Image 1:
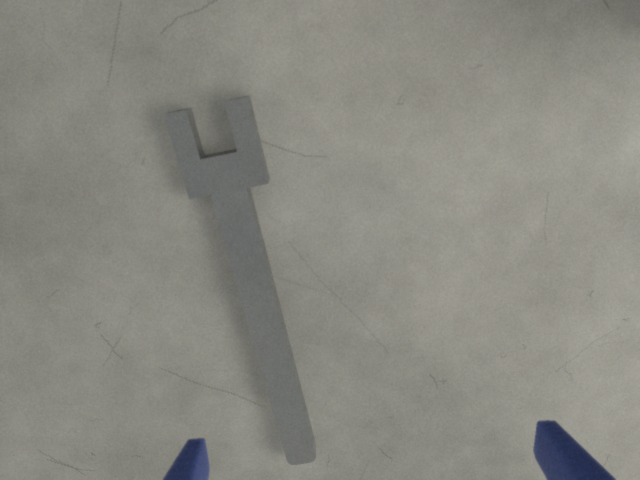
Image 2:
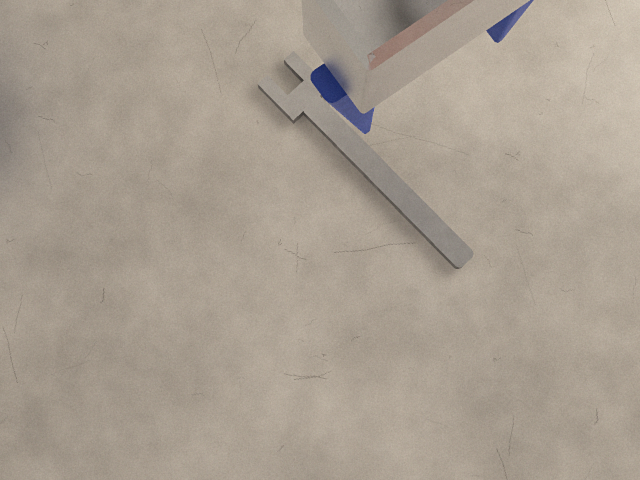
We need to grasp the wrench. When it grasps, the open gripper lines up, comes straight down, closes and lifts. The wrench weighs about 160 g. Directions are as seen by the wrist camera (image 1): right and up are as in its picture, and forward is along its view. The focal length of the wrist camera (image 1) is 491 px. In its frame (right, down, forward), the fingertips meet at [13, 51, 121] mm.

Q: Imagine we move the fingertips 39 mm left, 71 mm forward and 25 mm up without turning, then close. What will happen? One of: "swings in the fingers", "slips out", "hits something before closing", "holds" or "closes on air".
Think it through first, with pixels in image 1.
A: Open fingertips: [150, 311] and [356, 300]
Their height above the table: 15 mm
Way in: clear.
Between the pads: nothing. They close 7 mm short of it.
Answer: closes on air
